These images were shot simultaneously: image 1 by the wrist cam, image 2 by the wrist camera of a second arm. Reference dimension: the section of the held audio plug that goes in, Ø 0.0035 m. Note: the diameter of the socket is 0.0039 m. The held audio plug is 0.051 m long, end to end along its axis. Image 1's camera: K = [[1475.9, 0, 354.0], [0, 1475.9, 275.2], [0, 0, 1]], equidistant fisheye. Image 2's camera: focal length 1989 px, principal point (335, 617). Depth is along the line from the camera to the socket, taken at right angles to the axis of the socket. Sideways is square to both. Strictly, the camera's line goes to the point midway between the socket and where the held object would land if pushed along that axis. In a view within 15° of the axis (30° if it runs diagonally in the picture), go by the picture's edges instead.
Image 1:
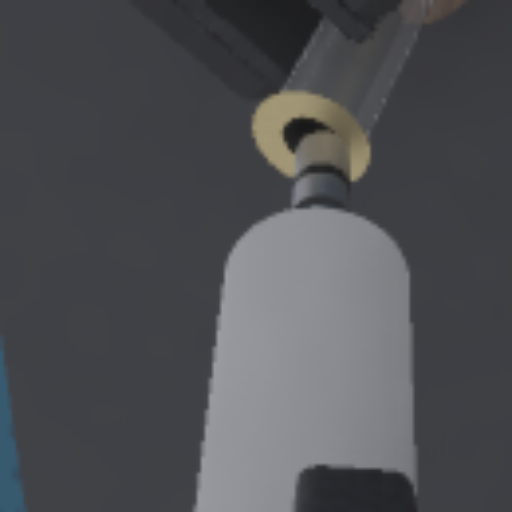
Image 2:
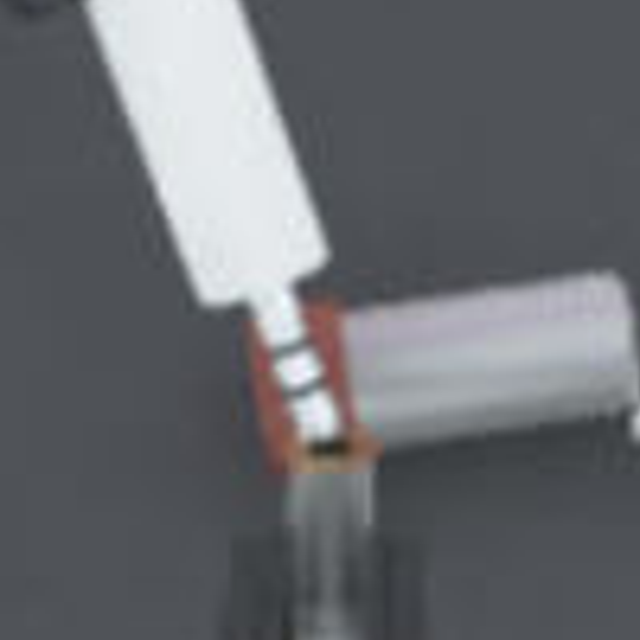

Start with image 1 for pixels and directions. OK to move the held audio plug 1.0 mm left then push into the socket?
Not yet. Tilt the held audio plug's rear end 12.6° left and 16.2° to the far side, pivoting on its tip. Then make that move, and slide it straight in.
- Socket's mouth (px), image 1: (311, 140)
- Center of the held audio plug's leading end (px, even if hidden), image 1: (323, 150)
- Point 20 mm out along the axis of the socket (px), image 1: (192, 369)
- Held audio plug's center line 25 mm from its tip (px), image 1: (310, 415)
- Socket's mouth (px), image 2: (330, 448)
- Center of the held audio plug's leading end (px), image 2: (323, 437)
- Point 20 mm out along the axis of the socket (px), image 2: (327, 210)
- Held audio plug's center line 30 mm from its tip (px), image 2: (190, 79)
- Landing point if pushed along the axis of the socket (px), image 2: (323, 443)
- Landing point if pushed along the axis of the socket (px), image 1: (326, 144)
